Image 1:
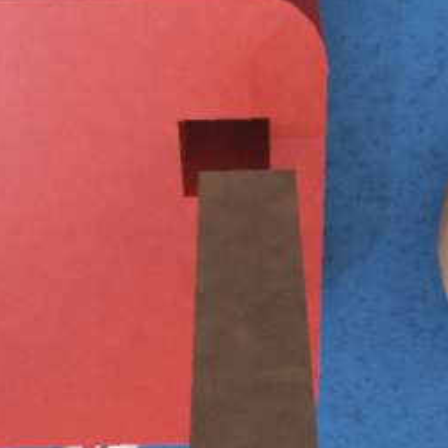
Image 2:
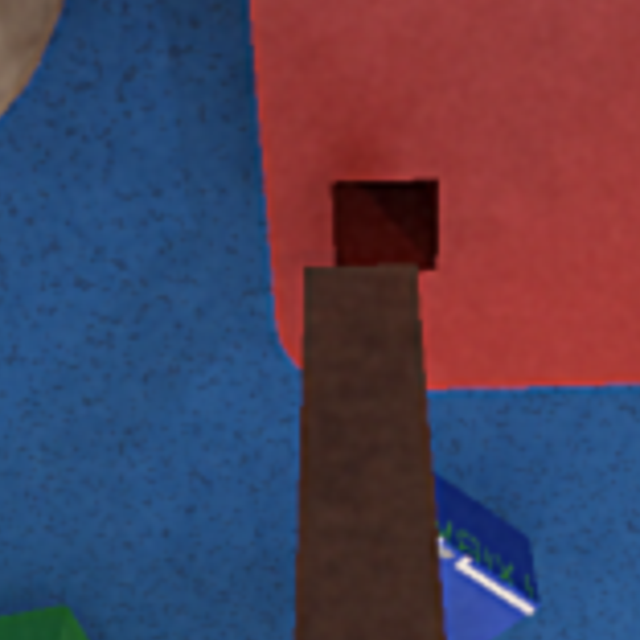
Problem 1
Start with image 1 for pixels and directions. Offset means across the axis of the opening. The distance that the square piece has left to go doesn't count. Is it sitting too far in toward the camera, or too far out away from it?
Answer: Too far in toward the camera
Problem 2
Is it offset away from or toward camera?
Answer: Toward
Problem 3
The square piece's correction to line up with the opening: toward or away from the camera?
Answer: Away
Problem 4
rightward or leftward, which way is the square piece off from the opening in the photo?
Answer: rightward
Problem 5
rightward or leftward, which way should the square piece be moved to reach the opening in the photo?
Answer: leftward
